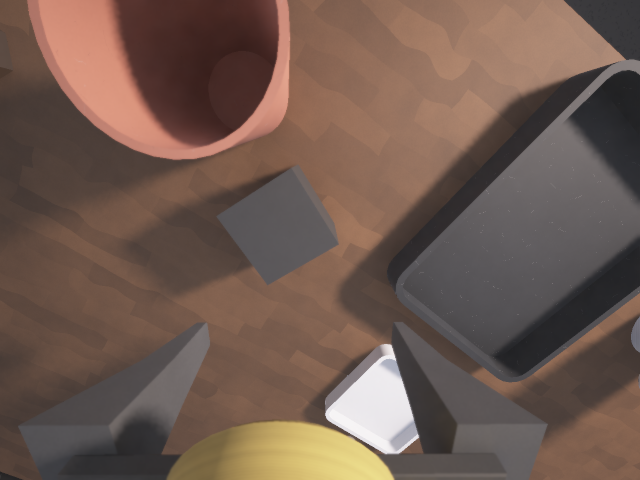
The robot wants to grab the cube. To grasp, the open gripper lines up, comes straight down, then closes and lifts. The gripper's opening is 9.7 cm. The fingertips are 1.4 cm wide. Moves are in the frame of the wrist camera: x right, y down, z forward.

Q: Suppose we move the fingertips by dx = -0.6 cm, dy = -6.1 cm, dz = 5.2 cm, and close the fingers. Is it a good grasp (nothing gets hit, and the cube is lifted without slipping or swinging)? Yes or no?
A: Yes

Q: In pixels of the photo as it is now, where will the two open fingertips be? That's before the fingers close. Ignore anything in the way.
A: (230, 223) and (364, 223)

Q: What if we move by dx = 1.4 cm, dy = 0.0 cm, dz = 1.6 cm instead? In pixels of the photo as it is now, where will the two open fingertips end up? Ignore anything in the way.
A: (244, 323) and (409, 323)

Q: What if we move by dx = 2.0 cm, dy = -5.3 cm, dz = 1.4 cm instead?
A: (253, 232) and (419, 232)

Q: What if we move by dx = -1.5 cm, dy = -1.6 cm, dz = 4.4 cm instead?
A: (213, 287) and (353, 287)
